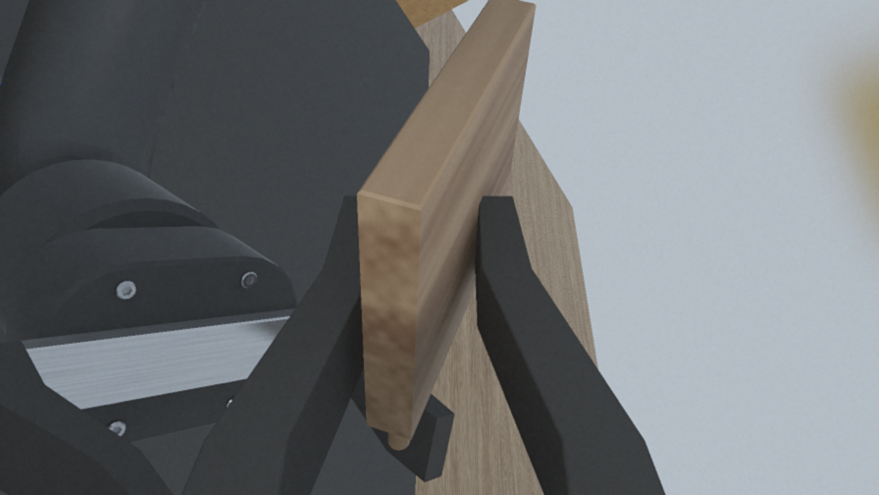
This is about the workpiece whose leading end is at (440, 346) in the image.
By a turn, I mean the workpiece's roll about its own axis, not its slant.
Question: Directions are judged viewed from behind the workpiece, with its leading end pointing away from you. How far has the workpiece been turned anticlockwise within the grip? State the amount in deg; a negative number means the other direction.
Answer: -19

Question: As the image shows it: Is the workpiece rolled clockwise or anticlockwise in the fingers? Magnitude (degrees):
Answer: Clockwise, 19 deg

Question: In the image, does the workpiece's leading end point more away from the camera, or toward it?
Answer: Away

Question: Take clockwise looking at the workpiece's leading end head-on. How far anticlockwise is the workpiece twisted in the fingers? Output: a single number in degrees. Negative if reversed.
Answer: +19

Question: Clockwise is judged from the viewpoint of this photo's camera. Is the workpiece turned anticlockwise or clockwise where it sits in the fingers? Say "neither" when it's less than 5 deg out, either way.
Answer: Clockwise
